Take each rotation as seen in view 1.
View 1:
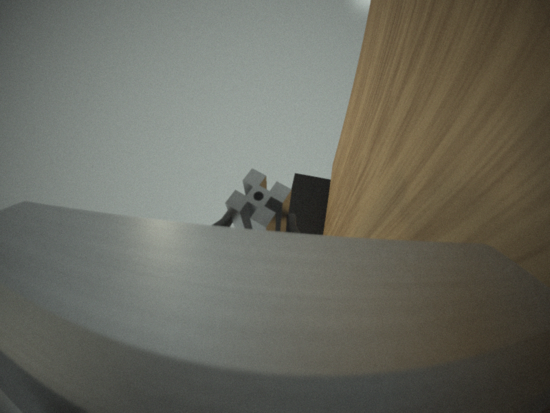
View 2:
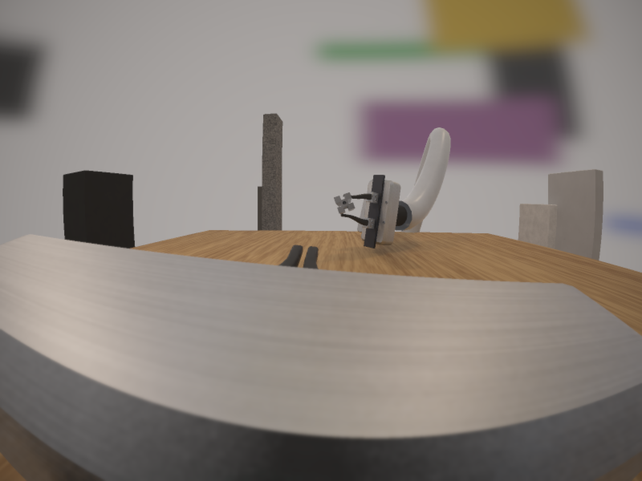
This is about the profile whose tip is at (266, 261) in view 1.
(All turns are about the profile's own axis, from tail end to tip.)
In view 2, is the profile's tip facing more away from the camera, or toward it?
Toward
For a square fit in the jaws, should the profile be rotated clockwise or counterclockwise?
Counterclockwise
